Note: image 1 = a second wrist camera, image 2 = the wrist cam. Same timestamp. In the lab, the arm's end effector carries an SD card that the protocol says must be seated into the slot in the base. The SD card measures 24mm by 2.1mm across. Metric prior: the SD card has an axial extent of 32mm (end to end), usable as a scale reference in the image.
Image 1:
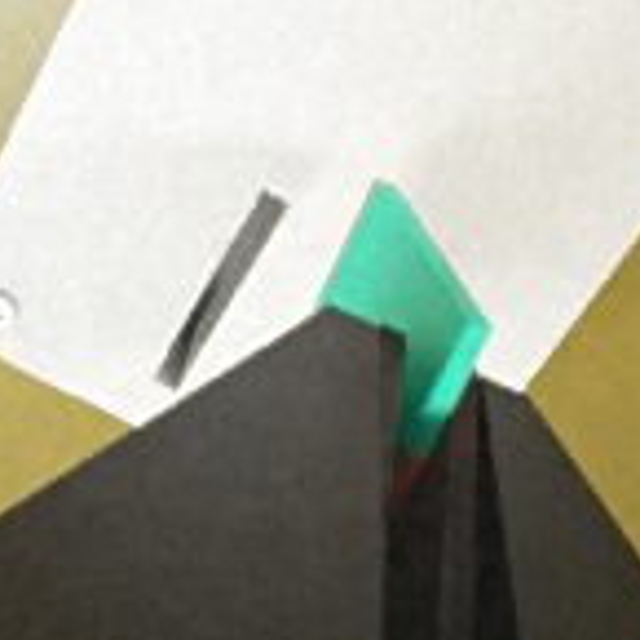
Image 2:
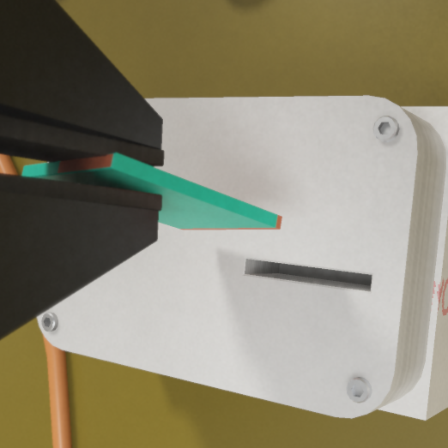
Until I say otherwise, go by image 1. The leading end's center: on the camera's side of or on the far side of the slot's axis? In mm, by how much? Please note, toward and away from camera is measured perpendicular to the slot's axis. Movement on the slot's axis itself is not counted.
8.0 mm to the camera's side

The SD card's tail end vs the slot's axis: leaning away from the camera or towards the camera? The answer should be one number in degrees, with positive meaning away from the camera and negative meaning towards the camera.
-11

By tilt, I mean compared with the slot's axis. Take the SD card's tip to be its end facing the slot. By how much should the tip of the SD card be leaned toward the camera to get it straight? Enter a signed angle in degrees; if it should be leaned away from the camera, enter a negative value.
11°

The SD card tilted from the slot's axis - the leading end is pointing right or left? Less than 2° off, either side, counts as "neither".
left

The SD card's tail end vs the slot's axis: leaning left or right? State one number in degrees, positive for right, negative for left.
14

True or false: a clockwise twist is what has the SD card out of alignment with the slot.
False
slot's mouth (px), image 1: (217, 296)
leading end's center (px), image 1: (328, 298)
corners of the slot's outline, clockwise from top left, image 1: (263, 190), (290, 205), (175, 393), (150, 381)
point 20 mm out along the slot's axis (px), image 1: (182, 412)
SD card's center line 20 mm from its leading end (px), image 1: (374, 395)
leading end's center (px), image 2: (230, 224)
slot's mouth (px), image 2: (304, 274)
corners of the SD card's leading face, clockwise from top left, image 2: (186, 219), (283, 216), (281, 229), (184, 230)
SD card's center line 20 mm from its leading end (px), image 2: (134, 191)
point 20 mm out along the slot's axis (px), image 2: (241, 275)
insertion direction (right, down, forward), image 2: [0.51, 0.01, 0.86]
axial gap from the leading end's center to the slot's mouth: 8.8 mm
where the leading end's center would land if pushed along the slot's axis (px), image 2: (257, 226)
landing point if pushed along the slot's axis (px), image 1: (336, 251)

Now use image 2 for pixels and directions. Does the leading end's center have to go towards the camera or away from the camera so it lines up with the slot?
towards

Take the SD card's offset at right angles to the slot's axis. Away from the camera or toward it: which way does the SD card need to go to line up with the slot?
toward

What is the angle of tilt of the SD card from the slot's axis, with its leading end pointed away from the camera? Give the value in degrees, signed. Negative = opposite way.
-13

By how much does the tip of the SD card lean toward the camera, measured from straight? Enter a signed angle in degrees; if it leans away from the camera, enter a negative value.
13°
